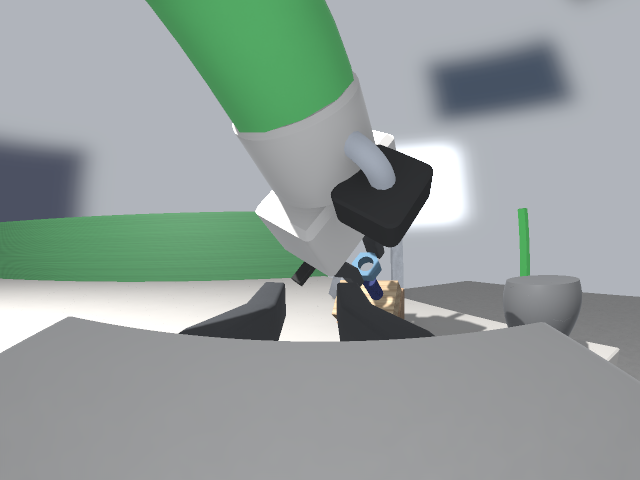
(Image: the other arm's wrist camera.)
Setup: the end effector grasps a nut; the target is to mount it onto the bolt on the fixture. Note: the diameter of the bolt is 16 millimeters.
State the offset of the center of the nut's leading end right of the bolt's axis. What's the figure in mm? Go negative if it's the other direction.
4.7

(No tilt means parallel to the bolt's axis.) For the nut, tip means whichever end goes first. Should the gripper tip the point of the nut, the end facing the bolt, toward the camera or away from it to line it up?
Toward the camera

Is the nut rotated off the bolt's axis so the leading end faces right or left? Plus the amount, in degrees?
Left, 3.3°

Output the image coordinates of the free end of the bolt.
[368, 280]

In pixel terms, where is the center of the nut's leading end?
[368, 269]

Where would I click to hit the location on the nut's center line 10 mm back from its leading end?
[366, 265]

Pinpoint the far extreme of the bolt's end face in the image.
[366, 275]

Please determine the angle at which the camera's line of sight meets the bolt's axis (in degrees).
33.8°

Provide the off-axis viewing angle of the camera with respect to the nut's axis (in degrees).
27.8°

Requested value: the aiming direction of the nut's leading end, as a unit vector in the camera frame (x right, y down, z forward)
[0.31, 0.52, 0.80]

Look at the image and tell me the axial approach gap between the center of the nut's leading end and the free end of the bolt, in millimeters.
15.4 mm

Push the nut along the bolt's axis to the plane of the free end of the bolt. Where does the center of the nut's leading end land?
[371, 276]
